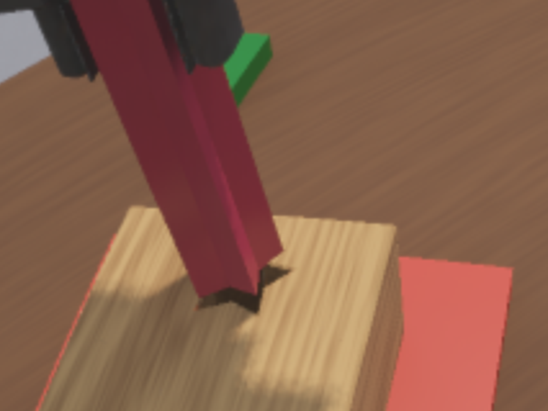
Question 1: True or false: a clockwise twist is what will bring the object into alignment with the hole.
True

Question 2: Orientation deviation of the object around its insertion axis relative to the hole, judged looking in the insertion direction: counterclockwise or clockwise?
counterclockwise

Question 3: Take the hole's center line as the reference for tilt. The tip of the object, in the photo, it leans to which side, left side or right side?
right

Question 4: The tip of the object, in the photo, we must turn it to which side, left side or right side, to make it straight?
left

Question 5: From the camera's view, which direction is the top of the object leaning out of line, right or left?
Left

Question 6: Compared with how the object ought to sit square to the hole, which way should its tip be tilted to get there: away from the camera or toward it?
Away from the camera

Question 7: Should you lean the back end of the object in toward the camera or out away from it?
toward
